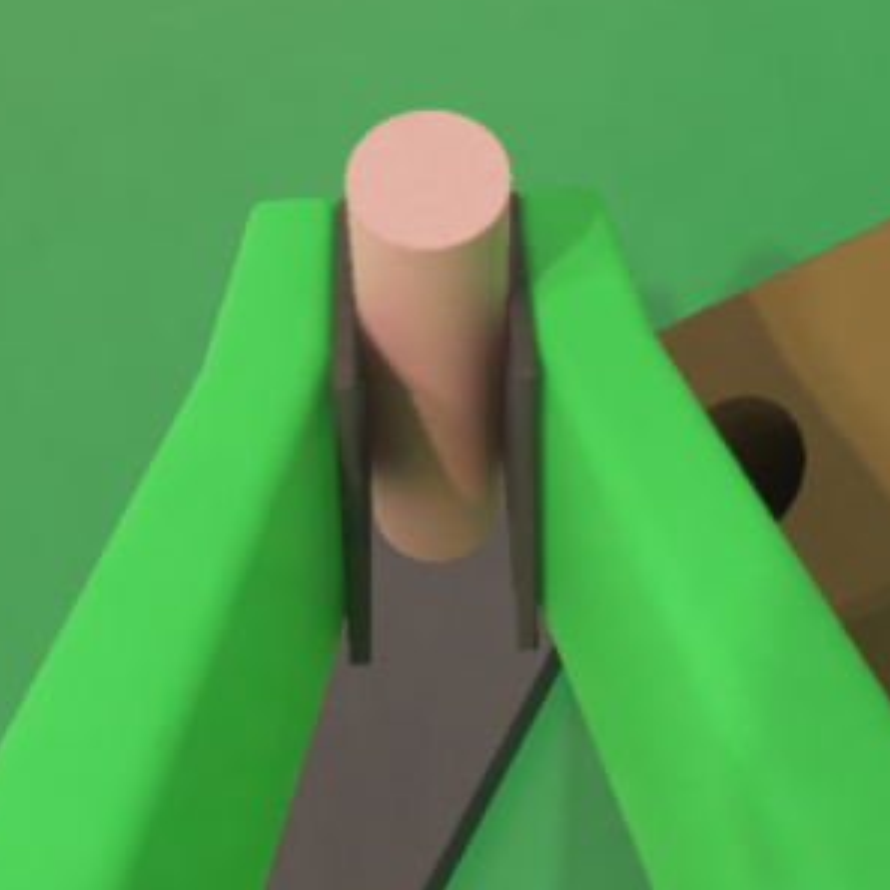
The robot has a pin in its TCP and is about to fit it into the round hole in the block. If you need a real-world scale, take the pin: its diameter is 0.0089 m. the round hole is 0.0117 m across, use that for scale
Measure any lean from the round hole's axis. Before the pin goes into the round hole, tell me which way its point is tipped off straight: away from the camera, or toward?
Away
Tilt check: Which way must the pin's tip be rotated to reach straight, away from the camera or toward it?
The tip must be rotated 26° toward the camera.
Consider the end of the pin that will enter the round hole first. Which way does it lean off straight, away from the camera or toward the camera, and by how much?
Away from the camera, 26°
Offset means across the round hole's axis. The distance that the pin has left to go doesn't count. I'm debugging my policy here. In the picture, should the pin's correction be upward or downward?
Upward
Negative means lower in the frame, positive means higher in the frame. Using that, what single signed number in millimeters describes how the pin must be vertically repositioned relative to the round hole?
+13 mm
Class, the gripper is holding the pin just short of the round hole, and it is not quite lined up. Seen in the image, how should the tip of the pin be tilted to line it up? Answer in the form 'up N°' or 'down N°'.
up 22°
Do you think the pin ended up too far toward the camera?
No
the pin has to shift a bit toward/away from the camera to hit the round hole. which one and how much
toward, 9 mm
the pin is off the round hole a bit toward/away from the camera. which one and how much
away, 9 mm
